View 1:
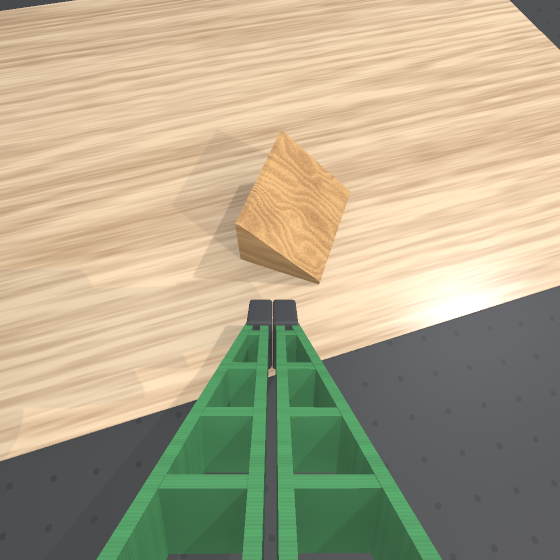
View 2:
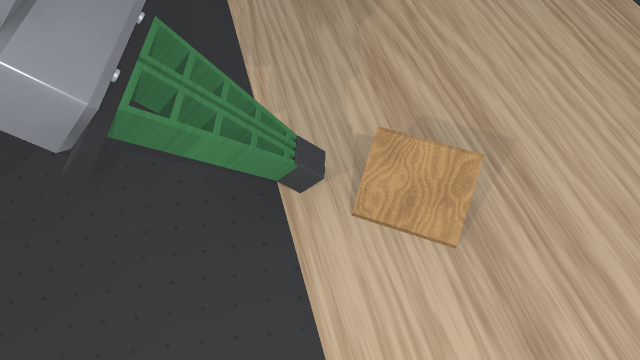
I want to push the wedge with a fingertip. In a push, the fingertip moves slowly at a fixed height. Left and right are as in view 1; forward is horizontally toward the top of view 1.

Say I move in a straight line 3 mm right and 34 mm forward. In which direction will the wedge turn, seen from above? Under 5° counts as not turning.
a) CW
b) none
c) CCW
b

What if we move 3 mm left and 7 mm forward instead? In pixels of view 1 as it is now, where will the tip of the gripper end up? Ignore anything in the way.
(264, 304)

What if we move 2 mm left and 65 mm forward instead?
(270, 190)

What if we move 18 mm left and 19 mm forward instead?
(228, 277)

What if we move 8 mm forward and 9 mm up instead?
(272, 292)

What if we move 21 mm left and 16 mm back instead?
(215, 362)

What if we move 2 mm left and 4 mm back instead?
(266, 331)
